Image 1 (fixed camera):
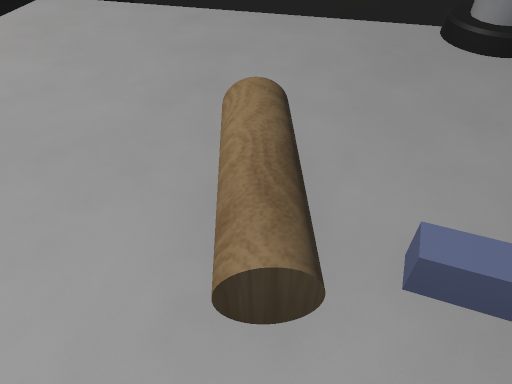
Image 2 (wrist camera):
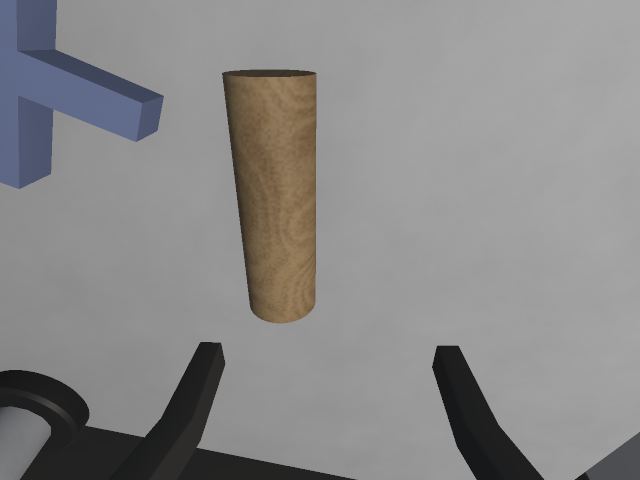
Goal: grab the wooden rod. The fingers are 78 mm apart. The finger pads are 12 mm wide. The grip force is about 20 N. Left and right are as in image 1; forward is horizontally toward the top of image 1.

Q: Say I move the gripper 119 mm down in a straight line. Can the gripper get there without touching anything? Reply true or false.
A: false
